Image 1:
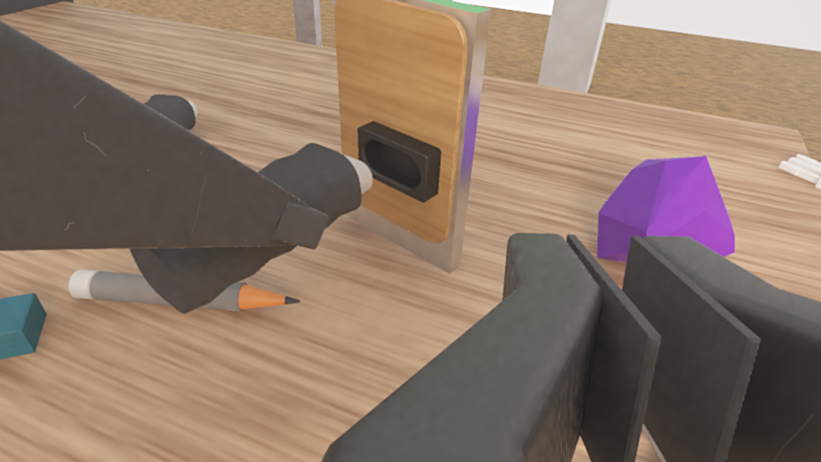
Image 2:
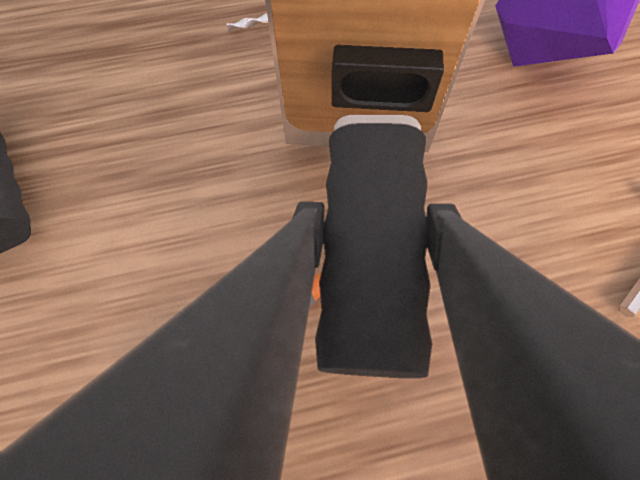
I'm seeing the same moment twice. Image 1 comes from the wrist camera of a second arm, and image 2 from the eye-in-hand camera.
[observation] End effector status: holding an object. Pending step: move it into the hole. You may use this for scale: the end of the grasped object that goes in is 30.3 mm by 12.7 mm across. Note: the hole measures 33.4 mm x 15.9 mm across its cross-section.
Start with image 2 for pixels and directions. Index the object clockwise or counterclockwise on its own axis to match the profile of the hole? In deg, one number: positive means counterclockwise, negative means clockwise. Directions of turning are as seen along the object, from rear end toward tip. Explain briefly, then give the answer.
Across its tip, its midline runs from (336, 125) to (418, 126)
Matched to the hole, that would run from (336, 124) to (417, 128)
So it's rolled about 3° counterclockwise
Final answer: -3
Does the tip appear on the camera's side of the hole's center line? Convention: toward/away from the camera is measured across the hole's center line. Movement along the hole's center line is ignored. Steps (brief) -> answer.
Image 2: tip at (376, 126), hole at (384, 89)
Image 1: tip at (347, 168), hole at (390, 164)
Let g be the gap along the axis, d the offset away from image 2's camera, and s the offset to the right in image 2
s ≈ -2.2 mm
In image 2 it looks 12.0 mm out along the axis: 0.72 g + 0.69 d + 0.01 s = 12.0
In image 1 it looks -7.0 mm across the axis (down is positive): 0.82 d + 0.57 s = -7.0
Solving: g = 23.4 mm, d = -7.0 mm
Final answer: Yes
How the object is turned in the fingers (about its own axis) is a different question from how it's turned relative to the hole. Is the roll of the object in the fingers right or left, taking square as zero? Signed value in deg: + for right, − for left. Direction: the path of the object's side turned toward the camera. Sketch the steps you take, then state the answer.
Across its tip, its midline runs from (336, 125) to (418, 126)
Square in the fingers, that would run from (336, 125) to (418, 126)
So it's rolled about 0°
Final answer: 0
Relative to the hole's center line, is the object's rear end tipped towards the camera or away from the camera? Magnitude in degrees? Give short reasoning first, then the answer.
Tip at (376, 126)
50 mm back along its center line: (374, 260)
If it were straight, that would be at (372, 258)
The difference has a component of 2.5 px away from the camera
At about 1.2 px/mm, that's 2.5 / 1.2 = 2.1 mm
Its rear end leans asin(2.1 / 50) = 2° that way, so its tip points towards the camera
Final answer: Away, 2°
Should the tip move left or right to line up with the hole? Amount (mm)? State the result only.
Right, 2.2 mm
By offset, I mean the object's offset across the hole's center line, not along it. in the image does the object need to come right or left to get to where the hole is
right
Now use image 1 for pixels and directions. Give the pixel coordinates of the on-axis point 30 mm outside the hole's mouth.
(340, 191)
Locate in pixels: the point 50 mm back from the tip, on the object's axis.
(245, 225)
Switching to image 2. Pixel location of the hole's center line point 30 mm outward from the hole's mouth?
(382, 153)
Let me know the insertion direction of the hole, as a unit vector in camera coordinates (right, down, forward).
[0.08, -0.91, 0.40]
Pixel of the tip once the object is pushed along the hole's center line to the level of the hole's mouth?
(378, 76)
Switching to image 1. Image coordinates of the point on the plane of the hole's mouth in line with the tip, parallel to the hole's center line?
(385, 149)
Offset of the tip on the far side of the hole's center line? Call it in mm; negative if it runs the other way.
-2.0
